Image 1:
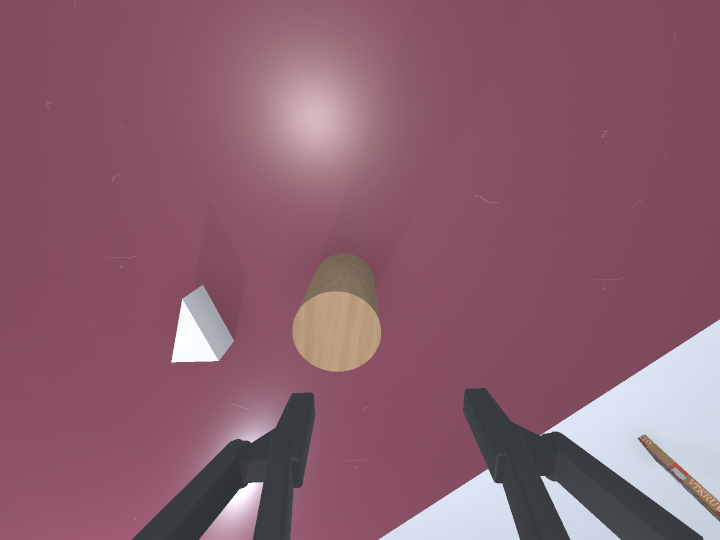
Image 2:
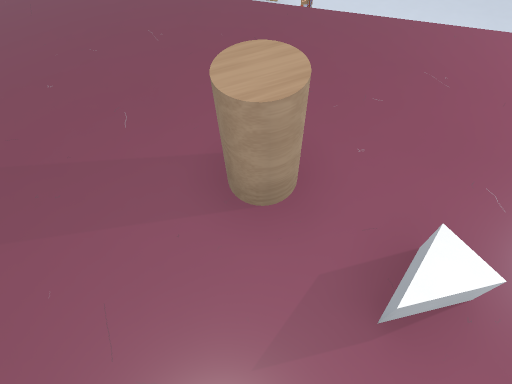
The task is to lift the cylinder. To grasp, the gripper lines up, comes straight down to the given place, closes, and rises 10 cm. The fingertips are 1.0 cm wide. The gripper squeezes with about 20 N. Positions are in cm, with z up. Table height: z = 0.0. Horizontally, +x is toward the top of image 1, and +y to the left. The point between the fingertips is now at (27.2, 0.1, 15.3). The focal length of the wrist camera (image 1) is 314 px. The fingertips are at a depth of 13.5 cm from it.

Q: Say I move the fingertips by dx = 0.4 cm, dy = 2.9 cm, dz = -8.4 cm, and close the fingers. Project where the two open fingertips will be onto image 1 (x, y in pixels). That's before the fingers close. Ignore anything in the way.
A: (288, 314) and (382, 311)

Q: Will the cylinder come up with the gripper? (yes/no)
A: yes

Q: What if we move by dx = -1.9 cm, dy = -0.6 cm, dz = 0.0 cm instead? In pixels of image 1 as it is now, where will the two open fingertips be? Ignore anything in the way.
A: (329, 439) and (473, 436)

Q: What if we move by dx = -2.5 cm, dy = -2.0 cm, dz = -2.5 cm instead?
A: (361, 411) and (482, 408)

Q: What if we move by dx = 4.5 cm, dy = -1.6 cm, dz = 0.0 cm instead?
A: (351, 306) and (515, 302)

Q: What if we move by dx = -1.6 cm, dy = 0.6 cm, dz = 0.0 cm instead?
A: (302, 433) and (446, 430)

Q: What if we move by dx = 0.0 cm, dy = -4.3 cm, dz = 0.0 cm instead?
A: (413, 404) and (562, 400)

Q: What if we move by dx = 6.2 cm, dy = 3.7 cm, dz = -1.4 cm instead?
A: (224, 256) and (377, 251)

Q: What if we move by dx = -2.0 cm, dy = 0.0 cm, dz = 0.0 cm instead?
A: (316, 441) and (459, 437)

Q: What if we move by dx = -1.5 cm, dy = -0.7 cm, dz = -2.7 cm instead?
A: (336, 391) and (458, 388)
